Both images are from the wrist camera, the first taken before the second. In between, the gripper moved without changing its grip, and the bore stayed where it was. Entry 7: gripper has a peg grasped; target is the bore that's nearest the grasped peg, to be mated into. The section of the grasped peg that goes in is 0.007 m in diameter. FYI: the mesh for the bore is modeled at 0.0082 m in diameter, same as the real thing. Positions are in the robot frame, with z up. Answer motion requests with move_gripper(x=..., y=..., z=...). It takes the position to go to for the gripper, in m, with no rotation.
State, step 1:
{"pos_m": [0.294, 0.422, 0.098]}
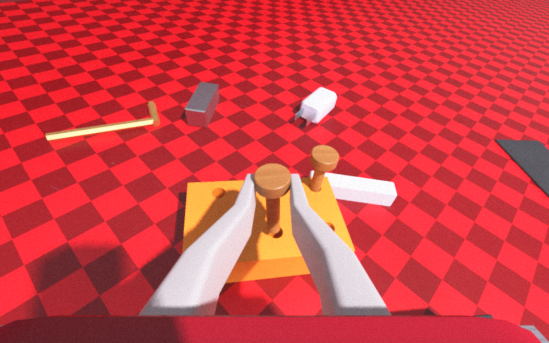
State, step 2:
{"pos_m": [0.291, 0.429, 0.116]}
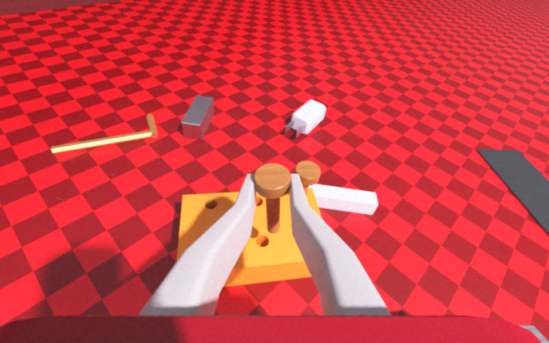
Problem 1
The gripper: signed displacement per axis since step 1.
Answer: [-0.003, 0.007, 0.018]

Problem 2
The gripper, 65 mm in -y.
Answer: move_gripper(x=0.291, y=0.364, z=0.116)
